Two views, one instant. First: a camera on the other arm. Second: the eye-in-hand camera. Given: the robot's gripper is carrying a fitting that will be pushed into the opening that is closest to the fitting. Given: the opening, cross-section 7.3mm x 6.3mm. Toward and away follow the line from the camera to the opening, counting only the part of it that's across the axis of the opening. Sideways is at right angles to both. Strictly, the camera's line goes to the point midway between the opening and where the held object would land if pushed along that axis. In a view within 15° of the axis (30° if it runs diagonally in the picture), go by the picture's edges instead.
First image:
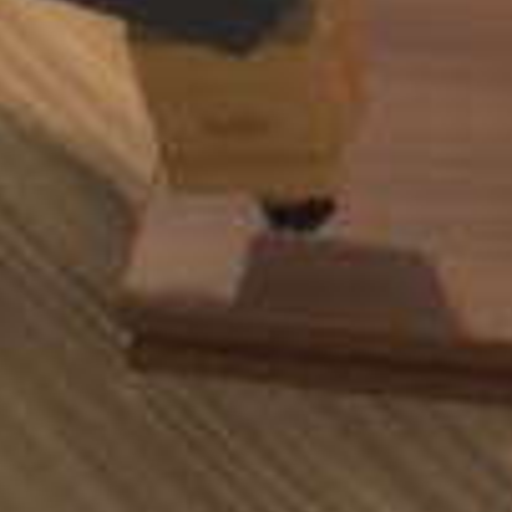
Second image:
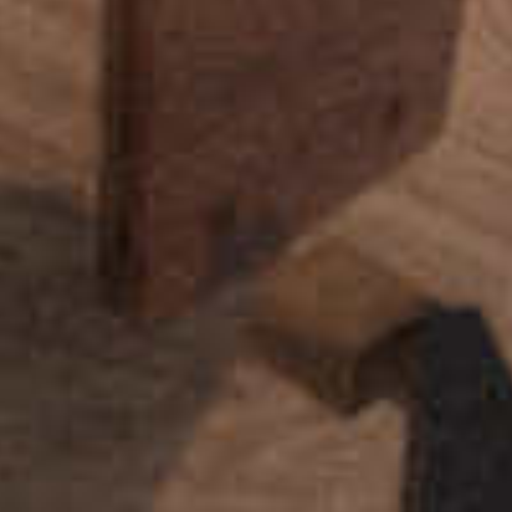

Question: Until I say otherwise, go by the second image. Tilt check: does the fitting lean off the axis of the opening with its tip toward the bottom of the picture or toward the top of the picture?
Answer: up
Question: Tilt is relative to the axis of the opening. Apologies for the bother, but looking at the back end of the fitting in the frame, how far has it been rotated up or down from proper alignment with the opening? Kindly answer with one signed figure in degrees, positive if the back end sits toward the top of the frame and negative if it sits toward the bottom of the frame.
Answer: -5°
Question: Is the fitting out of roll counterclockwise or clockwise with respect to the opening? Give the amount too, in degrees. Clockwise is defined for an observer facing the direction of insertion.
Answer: 0°
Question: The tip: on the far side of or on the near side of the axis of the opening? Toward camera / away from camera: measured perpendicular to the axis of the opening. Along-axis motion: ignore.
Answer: far side
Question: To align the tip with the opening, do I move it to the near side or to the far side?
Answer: near side
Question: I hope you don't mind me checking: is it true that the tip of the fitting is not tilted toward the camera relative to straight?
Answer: Yes
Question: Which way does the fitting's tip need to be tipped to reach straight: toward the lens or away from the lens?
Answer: Toward the lens, by 3°.
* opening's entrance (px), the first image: [298, 204]
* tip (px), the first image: [283, 179]
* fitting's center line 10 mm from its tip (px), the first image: [260, 94]
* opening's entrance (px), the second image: [220, 223]
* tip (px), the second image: [261, 270]
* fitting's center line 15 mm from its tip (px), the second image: [348, 331]
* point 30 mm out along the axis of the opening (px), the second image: [414, 328]
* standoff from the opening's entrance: 7.2 mm
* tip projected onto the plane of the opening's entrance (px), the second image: [219, 246]
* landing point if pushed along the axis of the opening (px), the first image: [289, 237]
